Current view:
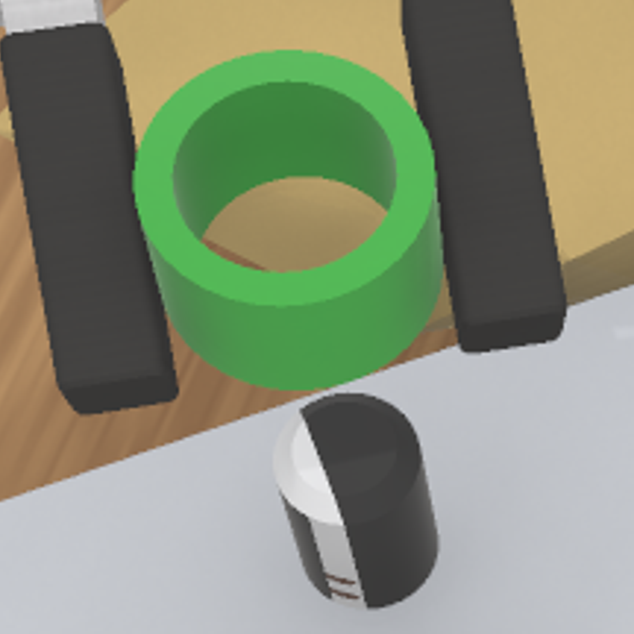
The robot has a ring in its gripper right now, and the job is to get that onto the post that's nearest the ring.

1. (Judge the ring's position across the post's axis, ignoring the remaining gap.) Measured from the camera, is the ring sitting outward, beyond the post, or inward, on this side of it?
Outward

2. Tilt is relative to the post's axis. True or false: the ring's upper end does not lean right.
false

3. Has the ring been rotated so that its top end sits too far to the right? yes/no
yes

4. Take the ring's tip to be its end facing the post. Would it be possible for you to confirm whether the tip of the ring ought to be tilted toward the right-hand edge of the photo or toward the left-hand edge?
It ought to be tilted toward the right-hand edge.
